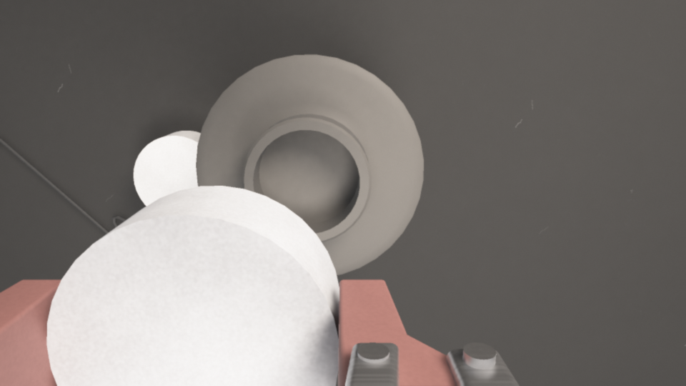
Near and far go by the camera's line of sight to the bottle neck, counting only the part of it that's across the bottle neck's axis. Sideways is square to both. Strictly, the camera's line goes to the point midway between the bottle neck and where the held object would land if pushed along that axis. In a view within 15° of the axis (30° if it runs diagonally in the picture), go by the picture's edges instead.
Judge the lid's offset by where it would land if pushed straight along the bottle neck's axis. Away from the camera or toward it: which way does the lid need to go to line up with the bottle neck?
toward
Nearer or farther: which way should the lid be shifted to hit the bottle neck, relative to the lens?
Nearer
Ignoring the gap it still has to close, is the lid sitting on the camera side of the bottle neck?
No
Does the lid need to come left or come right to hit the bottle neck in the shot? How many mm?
Right, 9.4 mm
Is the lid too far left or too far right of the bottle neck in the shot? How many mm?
Left, 9.4 mm
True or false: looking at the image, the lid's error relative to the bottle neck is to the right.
False
